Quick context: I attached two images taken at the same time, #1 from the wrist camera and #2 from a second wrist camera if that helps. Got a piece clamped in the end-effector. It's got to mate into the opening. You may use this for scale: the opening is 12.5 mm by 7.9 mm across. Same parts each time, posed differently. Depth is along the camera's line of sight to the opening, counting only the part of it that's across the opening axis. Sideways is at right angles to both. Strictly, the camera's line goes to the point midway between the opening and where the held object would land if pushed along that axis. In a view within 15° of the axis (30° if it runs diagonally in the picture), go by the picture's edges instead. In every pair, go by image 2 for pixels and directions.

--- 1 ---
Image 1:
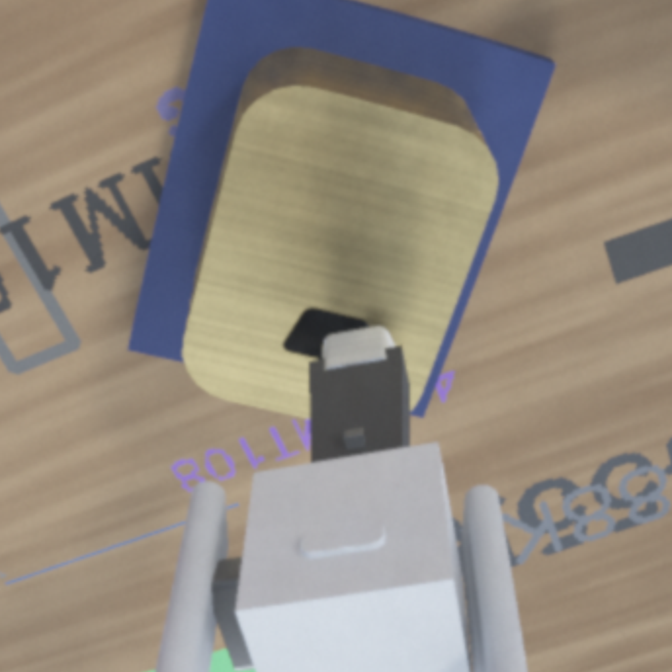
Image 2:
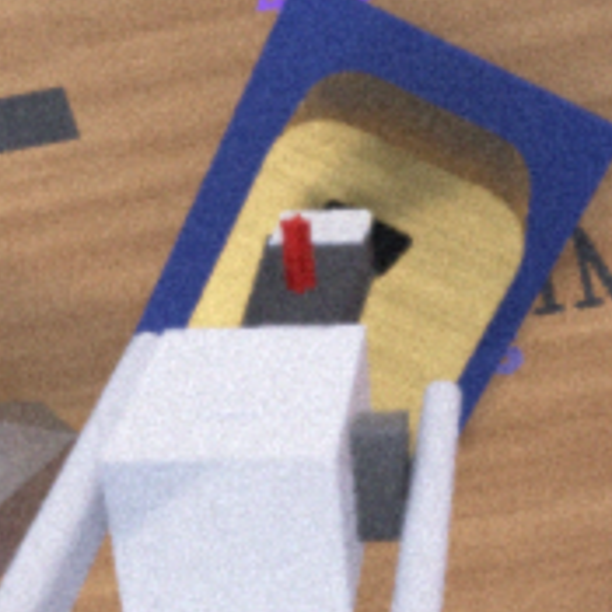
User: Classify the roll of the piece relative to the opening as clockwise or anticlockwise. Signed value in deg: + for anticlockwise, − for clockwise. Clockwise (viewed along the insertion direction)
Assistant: 28

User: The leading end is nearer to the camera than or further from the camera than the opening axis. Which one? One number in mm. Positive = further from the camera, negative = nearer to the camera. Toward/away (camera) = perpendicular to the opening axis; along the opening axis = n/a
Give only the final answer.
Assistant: -0.3
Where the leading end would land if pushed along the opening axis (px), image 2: (331, 228)
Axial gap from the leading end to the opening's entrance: 2.1 mm

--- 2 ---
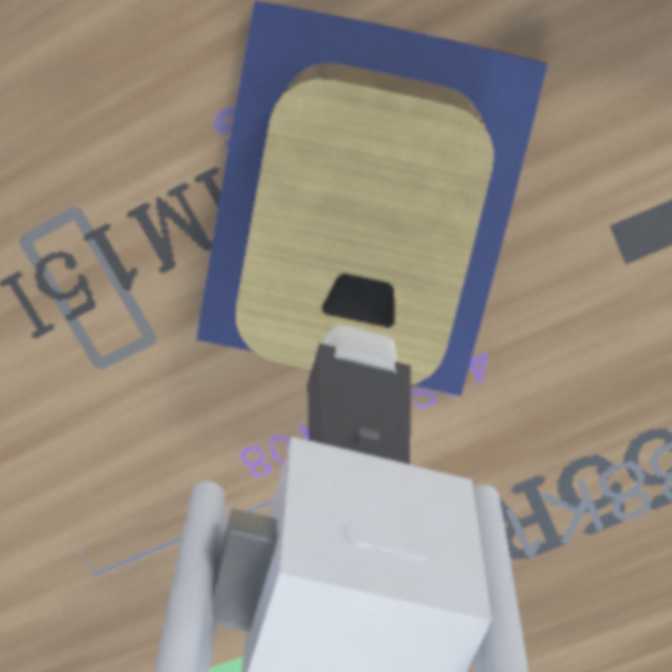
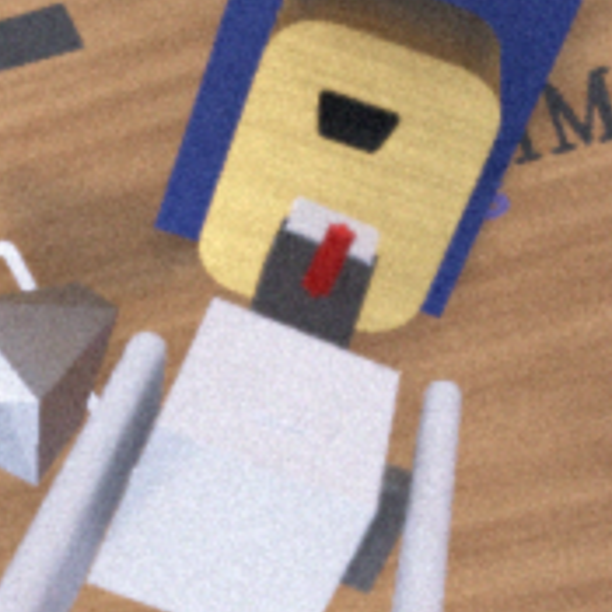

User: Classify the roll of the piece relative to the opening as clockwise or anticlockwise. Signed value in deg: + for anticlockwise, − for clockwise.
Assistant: -4

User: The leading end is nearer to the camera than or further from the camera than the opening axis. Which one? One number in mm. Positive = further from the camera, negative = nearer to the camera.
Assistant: 1.8
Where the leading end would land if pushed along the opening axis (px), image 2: (350, 134)
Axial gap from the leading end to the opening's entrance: 27.7 mm

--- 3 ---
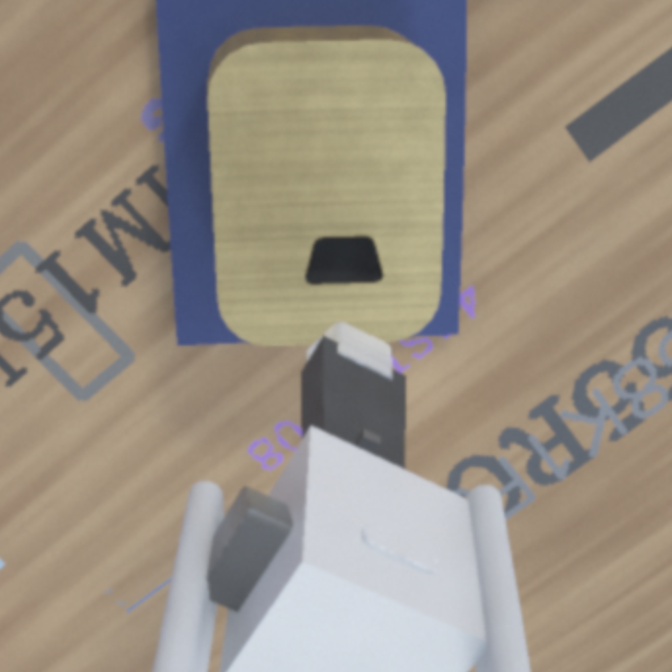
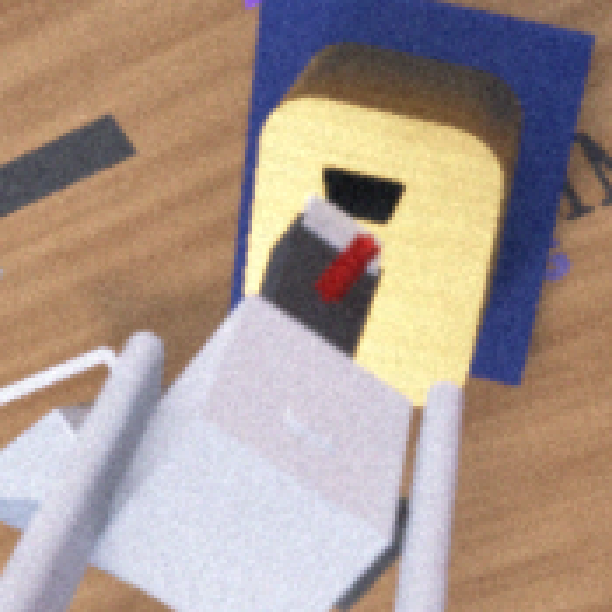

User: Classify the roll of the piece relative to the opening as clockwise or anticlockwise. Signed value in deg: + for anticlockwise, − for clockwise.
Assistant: -28

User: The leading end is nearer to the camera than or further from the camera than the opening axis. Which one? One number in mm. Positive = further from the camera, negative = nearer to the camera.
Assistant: -6.4
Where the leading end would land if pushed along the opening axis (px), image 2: (374, 160)
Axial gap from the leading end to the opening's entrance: 22.0 mm

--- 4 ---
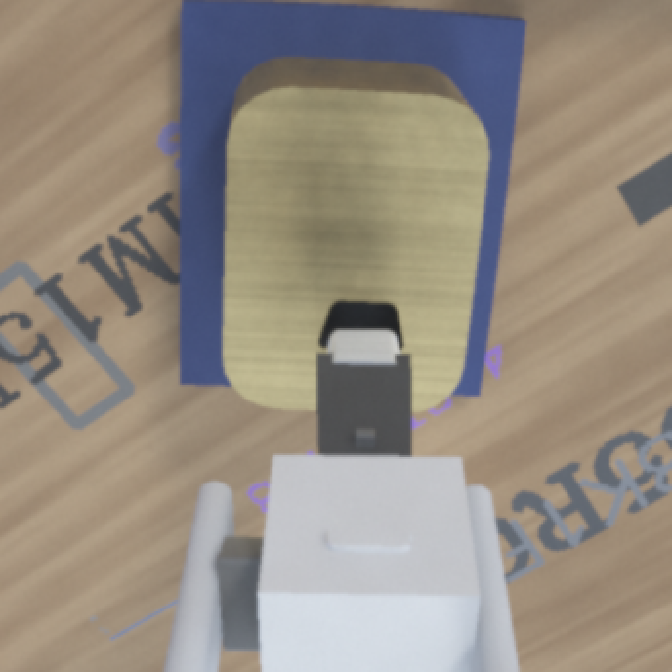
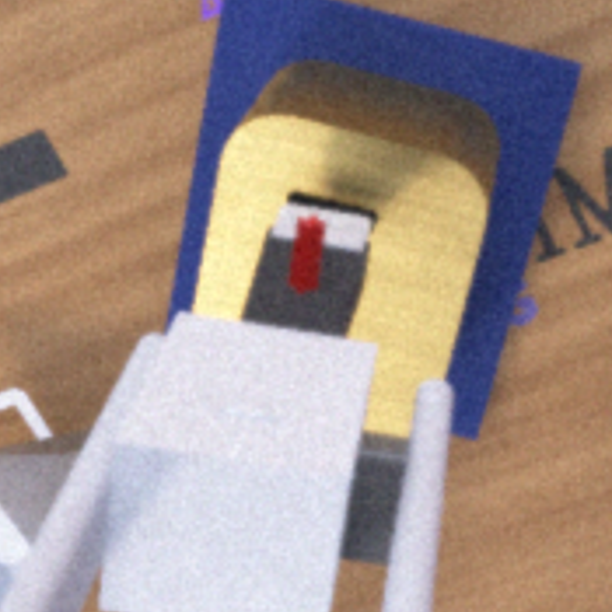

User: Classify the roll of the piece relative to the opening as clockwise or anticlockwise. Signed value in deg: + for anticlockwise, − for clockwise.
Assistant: 4

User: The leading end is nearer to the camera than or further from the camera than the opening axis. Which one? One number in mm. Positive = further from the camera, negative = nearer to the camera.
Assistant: -1.5
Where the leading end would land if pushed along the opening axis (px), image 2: (332, 216)
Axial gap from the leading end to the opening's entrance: 5.2 mm

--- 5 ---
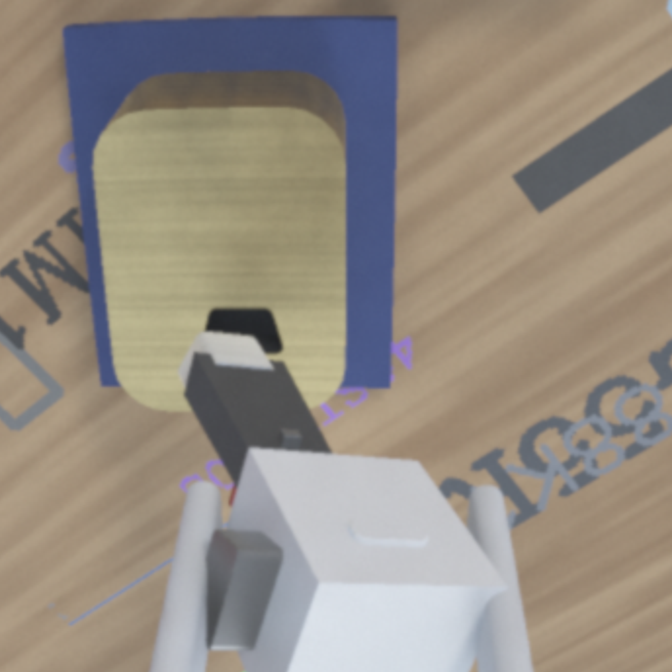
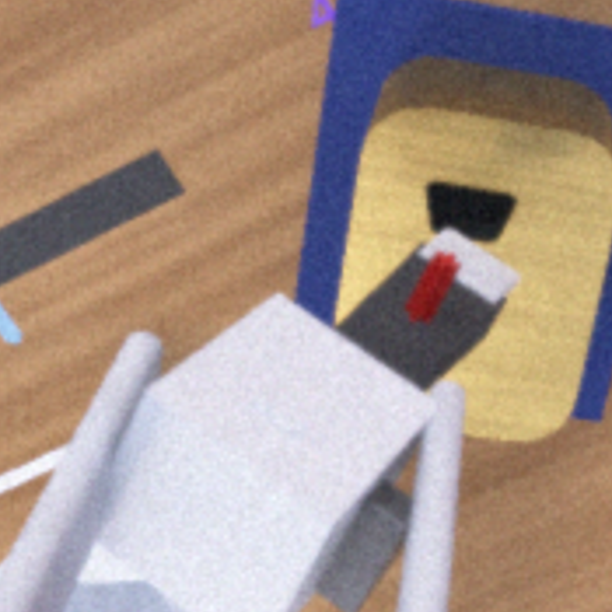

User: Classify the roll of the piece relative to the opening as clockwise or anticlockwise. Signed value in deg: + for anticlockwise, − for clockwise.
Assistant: -17

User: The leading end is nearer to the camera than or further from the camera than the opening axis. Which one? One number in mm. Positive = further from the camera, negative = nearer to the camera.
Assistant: 2.4
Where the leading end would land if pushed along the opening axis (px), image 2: (477, 230)
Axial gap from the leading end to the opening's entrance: 12.1 mm

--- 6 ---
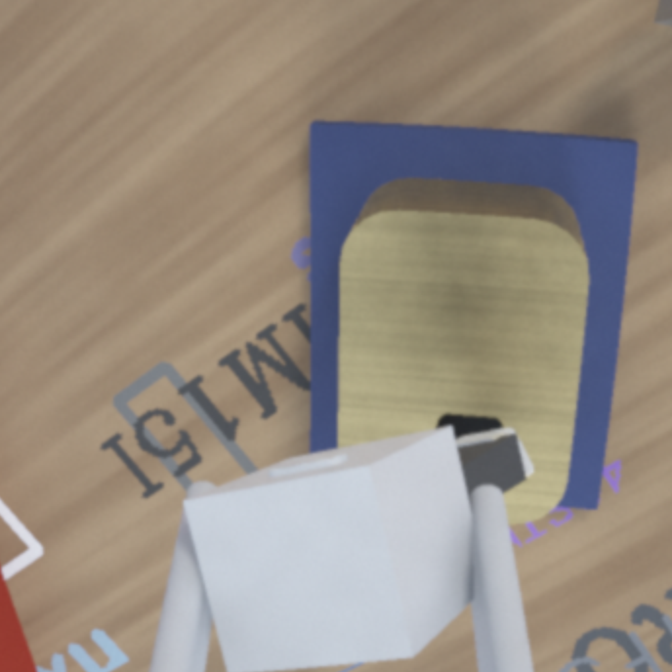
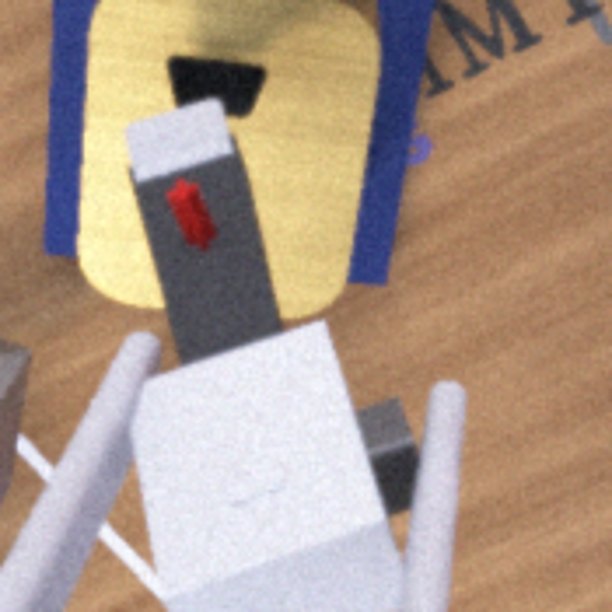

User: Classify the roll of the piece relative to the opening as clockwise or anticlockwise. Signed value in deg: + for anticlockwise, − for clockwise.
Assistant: 20

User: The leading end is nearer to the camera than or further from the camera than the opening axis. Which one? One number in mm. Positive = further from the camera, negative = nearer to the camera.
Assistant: 2.1
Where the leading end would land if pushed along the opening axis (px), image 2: (185, 97)
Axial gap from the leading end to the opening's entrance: 8.6 mm
